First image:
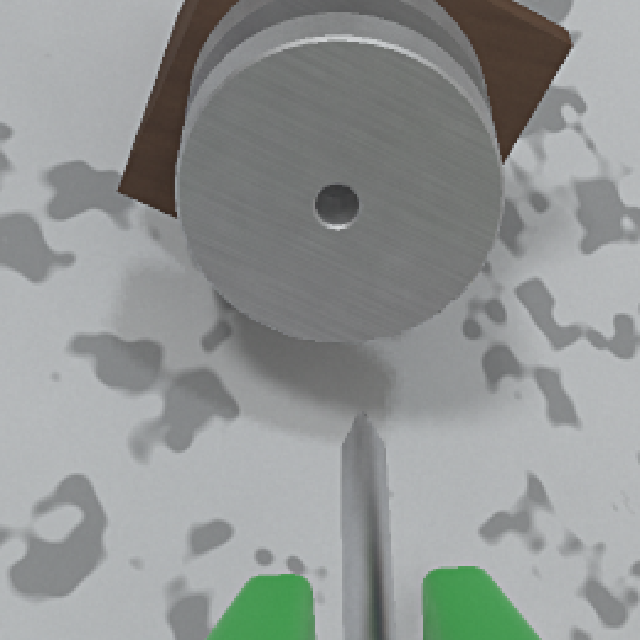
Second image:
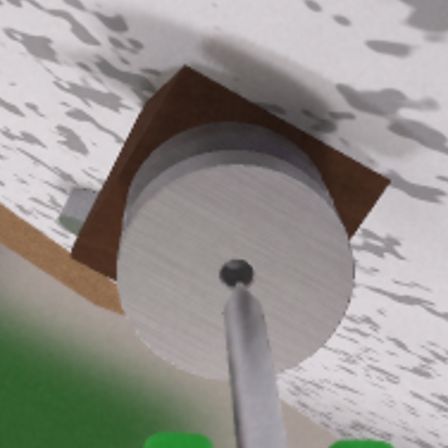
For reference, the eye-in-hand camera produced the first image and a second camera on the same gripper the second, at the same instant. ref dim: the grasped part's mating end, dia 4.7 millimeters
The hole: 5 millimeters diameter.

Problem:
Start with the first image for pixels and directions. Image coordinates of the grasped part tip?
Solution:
(362, 413)
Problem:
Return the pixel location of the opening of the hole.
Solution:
(337, 206)
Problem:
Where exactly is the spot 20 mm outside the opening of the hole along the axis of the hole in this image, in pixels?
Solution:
(338, 294)
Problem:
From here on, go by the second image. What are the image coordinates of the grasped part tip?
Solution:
(239, 284)
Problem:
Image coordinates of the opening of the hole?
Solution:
(237, 274)
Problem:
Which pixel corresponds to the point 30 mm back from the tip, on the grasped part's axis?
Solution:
(261, 438)
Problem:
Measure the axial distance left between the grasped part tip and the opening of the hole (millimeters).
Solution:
25 mm
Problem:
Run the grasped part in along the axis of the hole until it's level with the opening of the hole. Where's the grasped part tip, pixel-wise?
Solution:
(228, 206)
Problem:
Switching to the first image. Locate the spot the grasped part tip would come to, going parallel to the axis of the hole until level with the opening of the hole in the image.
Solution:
(357, 295)
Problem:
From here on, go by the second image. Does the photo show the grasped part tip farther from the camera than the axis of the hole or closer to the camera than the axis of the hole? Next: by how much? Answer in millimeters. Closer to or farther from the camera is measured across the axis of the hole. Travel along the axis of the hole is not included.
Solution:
closer, 11 mm
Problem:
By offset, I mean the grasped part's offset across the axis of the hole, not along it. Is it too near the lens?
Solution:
Yes
